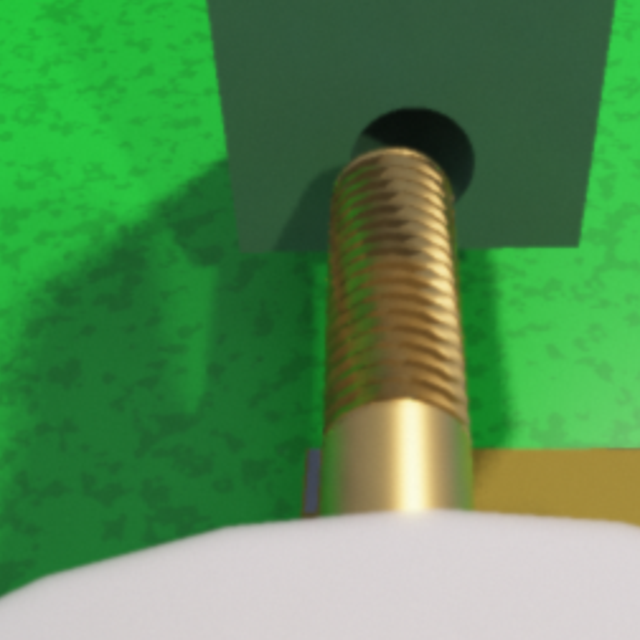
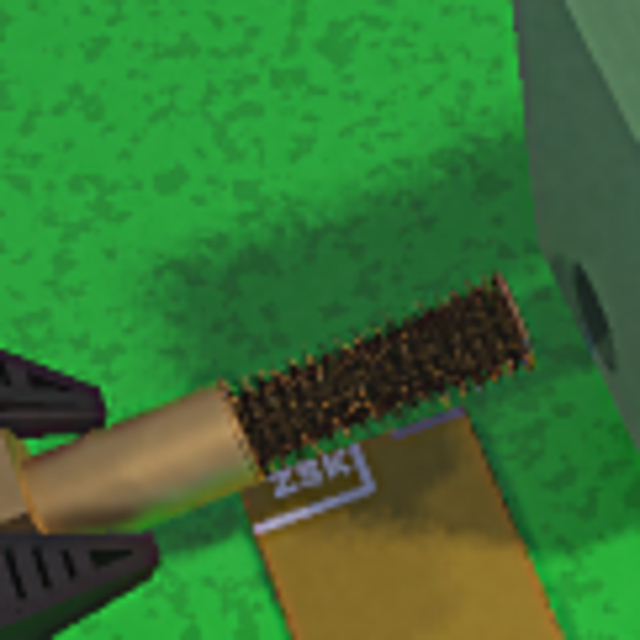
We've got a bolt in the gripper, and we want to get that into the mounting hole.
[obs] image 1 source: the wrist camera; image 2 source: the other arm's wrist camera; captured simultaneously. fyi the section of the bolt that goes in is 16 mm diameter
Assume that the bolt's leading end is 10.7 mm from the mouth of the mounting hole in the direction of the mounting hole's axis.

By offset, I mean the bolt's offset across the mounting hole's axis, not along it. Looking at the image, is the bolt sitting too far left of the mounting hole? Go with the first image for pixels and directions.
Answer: Yes
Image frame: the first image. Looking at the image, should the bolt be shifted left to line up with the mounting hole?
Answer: No
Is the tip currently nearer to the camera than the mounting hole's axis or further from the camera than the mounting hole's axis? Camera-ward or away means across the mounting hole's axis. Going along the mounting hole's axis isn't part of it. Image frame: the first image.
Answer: nearer
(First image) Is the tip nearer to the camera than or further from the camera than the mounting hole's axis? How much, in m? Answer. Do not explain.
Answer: 0.0020 m nearer
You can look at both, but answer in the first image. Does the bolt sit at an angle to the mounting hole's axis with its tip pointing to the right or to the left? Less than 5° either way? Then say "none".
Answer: none
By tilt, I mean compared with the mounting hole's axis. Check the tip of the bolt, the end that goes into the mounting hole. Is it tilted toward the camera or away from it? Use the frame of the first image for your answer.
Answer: Toward the camera
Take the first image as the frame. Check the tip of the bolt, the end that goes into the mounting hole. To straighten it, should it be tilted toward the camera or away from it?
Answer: Away from it
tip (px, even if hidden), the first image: (391, 197)
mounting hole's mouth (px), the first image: (412, 165)
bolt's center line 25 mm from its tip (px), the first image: (394, 331)
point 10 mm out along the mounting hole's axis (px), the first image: (414, 207)
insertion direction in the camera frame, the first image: [-0.01, -0.76, 0.65]
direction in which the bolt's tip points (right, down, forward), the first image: [-0.01, -0.80, 0.61]
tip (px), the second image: (518, 319)
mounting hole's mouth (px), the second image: (594, 318)
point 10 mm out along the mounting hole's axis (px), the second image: (531, 341)
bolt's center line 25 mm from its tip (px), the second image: (359, 383)
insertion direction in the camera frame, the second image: [0.92, -0.36, 0.13]
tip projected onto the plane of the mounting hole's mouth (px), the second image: (586, 294)
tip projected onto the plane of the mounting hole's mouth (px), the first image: (390, 153)
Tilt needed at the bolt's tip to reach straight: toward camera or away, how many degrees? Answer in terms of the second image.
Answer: Away, 3°
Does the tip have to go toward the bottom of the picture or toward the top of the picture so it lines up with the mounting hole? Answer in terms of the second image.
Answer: down
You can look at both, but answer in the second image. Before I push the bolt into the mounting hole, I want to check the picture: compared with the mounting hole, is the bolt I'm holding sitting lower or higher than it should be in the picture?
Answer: higher
